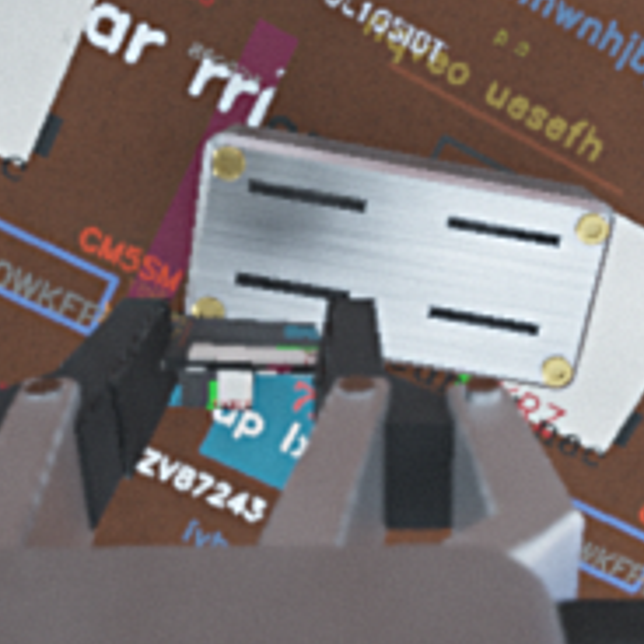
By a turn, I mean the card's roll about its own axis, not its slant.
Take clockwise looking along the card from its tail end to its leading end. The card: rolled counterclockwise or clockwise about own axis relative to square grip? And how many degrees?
clockwise, 5°
